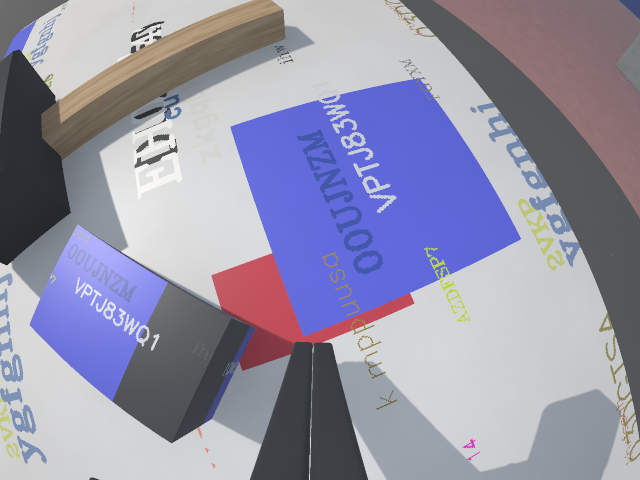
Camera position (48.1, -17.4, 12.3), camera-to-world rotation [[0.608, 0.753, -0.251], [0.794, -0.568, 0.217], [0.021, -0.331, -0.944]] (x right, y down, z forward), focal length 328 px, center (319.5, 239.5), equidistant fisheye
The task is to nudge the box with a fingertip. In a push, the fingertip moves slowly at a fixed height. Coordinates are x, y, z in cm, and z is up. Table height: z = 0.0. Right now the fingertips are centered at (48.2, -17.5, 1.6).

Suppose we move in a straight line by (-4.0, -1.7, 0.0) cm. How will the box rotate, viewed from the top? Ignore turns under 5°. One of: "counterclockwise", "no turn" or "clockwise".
counterclockwise

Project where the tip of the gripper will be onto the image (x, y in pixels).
(201, 286)
